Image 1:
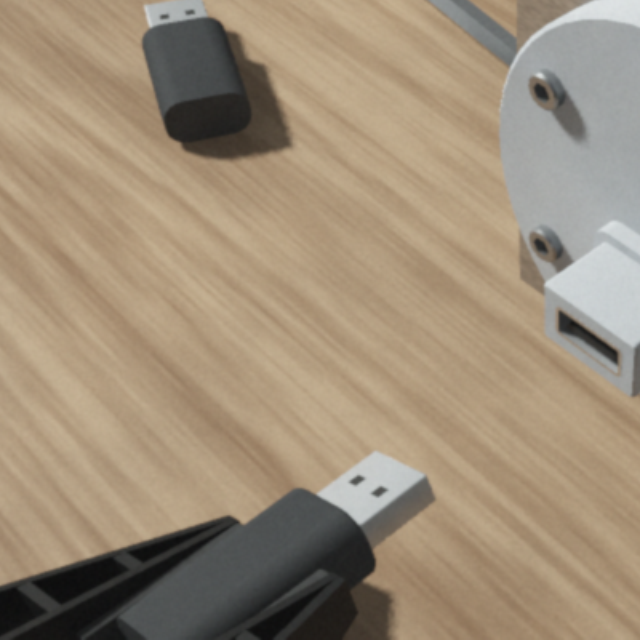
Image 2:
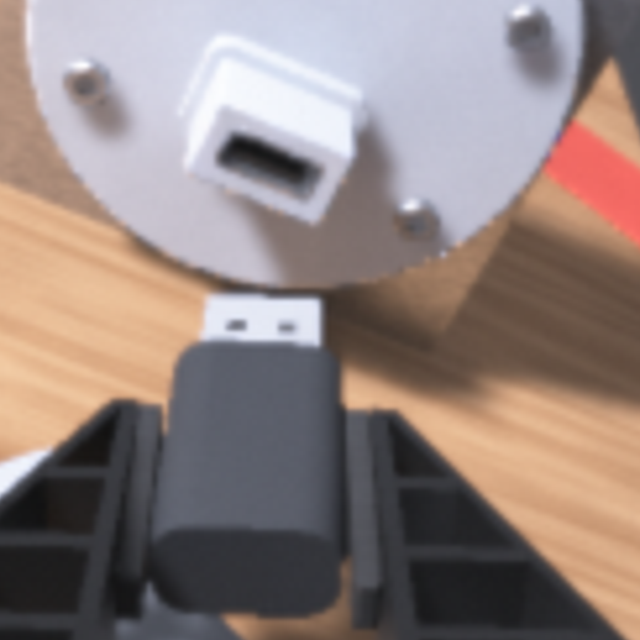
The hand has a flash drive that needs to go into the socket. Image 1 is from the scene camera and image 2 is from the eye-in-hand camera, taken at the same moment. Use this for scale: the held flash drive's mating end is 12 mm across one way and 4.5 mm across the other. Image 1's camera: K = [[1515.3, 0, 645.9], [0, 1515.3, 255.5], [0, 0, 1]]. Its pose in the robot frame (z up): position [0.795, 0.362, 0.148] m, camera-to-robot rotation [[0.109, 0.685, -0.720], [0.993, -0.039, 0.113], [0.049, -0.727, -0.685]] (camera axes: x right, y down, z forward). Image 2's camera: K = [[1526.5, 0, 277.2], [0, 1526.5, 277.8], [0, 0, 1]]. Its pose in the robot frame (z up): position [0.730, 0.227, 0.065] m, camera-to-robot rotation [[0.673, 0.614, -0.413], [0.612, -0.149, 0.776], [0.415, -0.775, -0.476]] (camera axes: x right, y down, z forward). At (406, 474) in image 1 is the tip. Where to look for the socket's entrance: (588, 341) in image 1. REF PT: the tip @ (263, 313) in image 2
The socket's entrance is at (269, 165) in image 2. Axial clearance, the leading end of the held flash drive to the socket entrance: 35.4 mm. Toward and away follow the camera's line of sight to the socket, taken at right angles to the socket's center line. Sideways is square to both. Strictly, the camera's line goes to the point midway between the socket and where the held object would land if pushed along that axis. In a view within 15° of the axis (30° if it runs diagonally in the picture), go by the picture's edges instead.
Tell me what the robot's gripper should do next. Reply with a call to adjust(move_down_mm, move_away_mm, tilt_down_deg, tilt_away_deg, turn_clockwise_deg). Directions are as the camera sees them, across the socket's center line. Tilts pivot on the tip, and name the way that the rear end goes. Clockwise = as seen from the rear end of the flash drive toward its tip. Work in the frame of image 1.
adjust(0.0, 0.1, -1, -1, 22)
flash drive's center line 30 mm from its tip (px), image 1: (223, 612)
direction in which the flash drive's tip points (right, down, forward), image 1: [0.68, -0.50, 0.54]
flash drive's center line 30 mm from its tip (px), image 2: (250, 497)
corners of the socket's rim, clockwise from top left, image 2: (232, 130), (322, 167), (305, 198), (217, 162)
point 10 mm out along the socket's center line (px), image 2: (267, 202)
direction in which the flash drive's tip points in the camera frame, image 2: [0.03, -0.53, 0.84]
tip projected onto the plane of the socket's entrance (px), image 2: (270, 164)
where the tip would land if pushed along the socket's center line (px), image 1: (588, 340)
